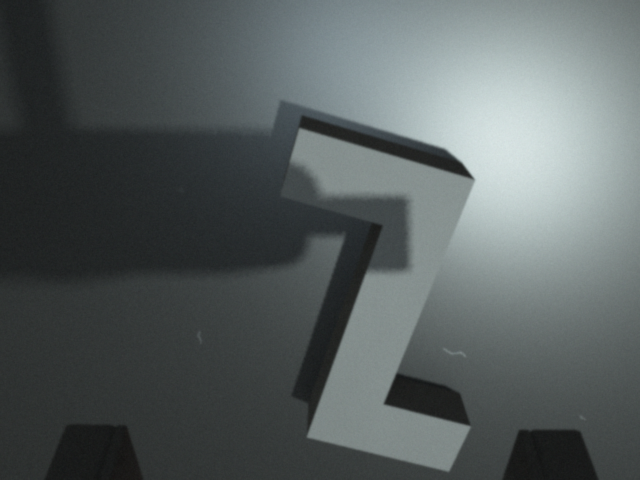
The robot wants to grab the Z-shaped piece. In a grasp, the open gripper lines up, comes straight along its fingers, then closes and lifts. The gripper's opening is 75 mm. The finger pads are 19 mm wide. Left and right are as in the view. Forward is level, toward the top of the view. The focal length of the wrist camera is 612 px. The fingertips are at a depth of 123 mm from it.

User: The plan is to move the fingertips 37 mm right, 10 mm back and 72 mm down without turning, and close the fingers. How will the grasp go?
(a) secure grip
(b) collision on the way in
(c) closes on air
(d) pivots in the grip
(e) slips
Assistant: c

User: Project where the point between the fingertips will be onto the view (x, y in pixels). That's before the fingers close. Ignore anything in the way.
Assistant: (441, 318)

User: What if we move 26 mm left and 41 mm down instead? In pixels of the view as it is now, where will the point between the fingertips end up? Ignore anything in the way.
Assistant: (225, 345)

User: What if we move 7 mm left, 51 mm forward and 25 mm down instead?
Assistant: (288, 176)

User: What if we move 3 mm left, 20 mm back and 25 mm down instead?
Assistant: (309, 446)

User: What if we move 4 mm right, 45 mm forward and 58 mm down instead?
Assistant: (340, 162)
